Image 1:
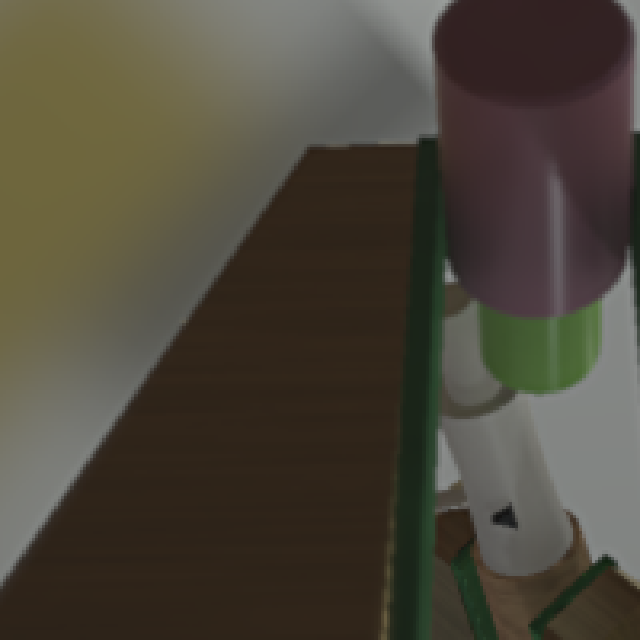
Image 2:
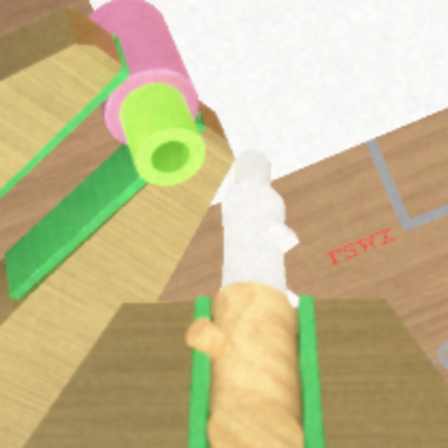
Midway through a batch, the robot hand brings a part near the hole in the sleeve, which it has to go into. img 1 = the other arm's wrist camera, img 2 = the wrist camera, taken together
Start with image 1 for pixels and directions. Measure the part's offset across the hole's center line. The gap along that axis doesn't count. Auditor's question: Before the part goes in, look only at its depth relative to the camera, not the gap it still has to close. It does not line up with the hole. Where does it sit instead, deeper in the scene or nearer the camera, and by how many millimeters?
Deeper in the scene, 5.6 mm
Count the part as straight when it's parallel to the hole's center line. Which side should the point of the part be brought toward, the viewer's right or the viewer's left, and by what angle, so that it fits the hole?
The viewer's right, 12°
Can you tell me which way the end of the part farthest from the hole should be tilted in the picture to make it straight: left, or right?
Left
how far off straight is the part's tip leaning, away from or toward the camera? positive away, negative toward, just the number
+11°
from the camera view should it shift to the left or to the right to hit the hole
to the right
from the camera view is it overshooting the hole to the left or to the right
to the left
